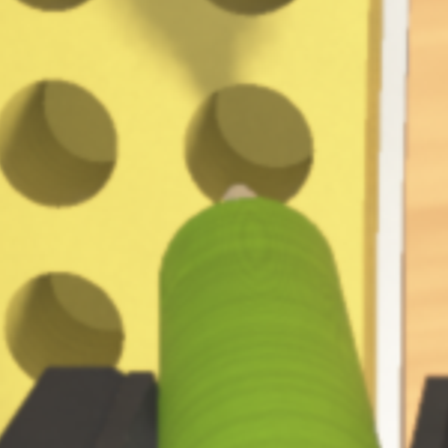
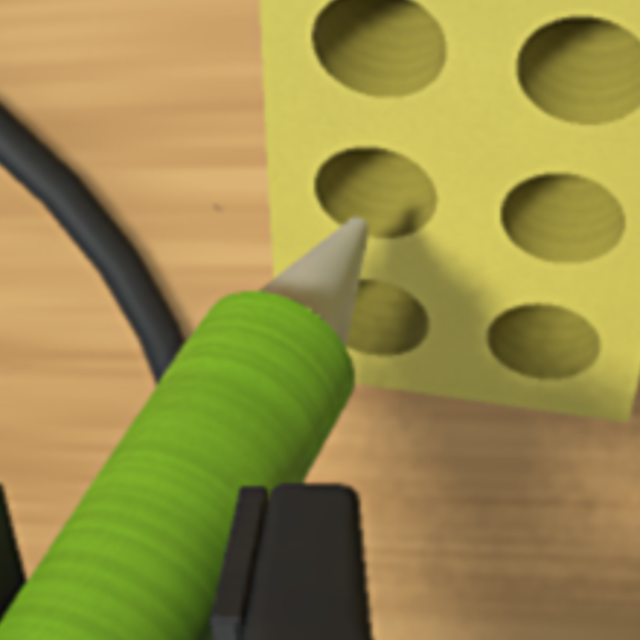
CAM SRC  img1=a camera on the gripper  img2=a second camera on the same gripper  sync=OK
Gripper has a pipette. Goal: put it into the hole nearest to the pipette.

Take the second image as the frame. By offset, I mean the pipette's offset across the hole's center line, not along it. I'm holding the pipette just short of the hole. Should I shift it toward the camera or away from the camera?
I should shift it away from the camera.
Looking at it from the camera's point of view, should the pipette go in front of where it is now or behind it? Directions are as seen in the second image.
behind
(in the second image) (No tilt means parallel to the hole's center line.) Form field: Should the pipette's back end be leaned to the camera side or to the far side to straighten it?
The back end should be leaned 3.7° to the far side.
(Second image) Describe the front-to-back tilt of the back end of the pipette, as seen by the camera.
Leaning toward the camera
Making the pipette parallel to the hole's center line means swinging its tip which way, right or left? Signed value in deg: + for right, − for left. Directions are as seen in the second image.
-11.9
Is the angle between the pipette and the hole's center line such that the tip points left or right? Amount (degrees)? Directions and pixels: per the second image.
right, 11.9 degrees
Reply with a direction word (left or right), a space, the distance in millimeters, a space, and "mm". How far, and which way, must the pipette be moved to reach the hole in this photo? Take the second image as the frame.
right 0.8 mm
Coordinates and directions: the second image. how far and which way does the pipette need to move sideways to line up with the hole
0.8 mm right
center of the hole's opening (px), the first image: (248, 149)
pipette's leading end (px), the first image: (238, 196)
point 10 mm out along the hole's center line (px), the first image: (232, 174)
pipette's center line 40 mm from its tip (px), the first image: (260, 386)
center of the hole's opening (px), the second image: (375, 193)
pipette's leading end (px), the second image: (359, 226)
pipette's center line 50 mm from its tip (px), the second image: (134, 592)
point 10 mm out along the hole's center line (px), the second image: (358, 259)
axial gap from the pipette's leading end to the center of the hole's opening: 8.0 mm
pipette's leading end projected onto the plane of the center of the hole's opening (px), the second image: (373, 175)
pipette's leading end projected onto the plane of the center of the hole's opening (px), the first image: (251, 175)
